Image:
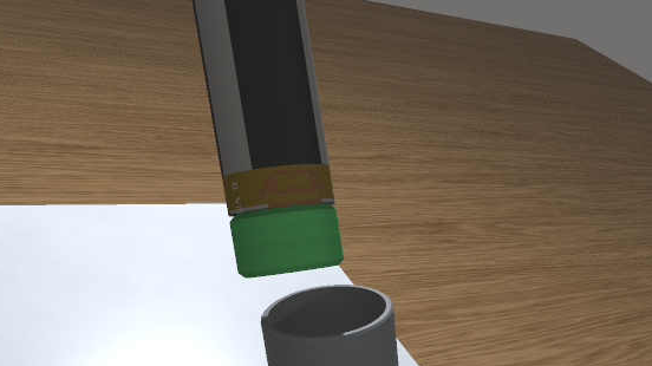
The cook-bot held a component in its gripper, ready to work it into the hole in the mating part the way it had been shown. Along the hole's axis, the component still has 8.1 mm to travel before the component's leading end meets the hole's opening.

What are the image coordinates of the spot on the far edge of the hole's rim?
(323, 287)

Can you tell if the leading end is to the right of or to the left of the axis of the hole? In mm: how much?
Left, 5.0 mm

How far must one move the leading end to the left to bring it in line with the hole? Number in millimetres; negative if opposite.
-5.0

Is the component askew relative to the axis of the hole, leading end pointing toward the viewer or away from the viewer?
Toward

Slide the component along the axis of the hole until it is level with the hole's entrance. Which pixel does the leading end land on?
(299, 313)

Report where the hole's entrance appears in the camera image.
(327, 309)

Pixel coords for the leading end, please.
(292, 271)

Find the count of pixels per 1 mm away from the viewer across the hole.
2.3

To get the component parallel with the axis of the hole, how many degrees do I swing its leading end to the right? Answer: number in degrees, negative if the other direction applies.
-1
